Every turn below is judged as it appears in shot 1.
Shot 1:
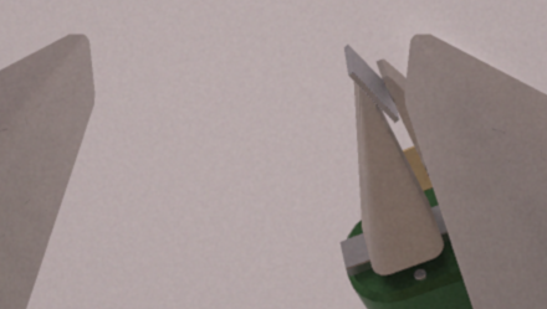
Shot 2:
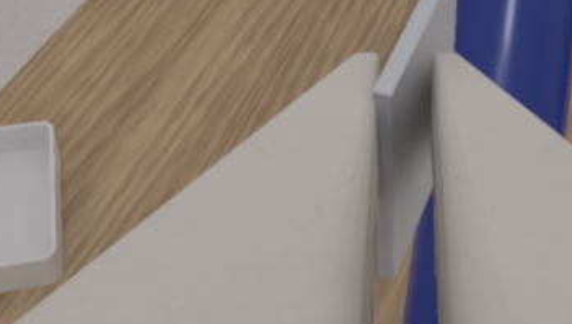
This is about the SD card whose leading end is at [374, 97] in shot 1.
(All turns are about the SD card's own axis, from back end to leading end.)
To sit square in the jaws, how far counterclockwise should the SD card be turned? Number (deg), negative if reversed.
-18
